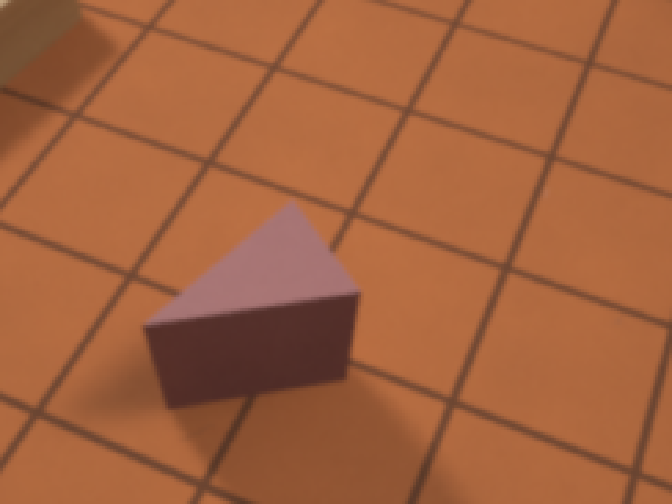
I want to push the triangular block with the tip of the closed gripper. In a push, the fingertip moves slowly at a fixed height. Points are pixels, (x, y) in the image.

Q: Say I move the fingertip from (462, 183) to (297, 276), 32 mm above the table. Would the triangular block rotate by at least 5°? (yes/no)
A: no

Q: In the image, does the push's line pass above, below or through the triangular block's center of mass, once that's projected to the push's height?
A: Through it

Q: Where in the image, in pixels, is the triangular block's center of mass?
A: (268, 320)

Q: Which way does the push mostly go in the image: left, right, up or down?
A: left
